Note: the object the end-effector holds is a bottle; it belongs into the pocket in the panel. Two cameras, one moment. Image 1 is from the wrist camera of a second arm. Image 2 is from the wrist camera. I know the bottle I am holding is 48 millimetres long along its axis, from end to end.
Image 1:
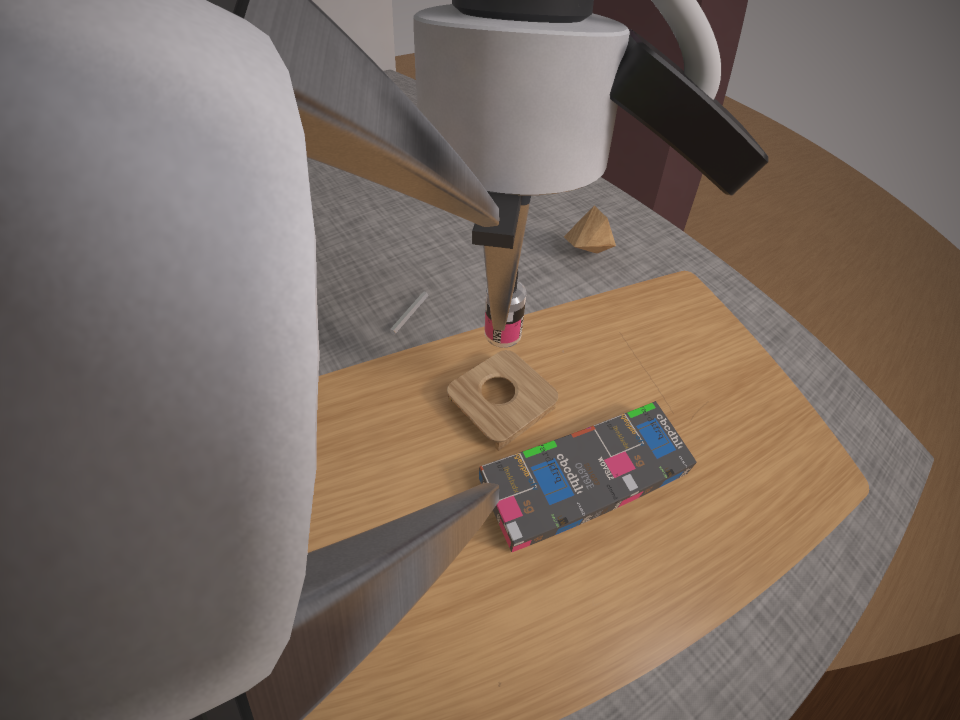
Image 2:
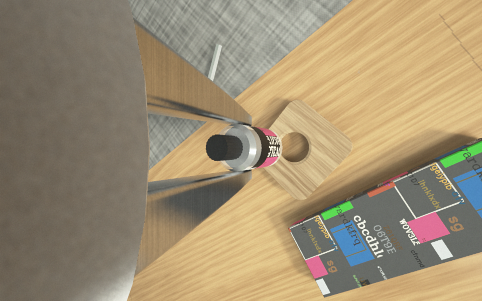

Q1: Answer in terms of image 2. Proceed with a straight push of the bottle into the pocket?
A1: Yes. It's lined up and straight, so push it straight in.
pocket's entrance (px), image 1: [498, 389]
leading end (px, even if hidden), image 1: [502, 336]
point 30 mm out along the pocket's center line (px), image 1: [500, 359]
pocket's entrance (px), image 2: [293, 147]
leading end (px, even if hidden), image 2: [265, 147]
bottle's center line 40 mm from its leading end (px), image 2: [227, 147]
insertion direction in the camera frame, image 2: [0.48, -0.01, 0.88]
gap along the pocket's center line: 51 mm
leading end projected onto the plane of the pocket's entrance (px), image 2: [293, 147]
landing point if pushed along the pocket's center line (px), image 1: [498, 389]
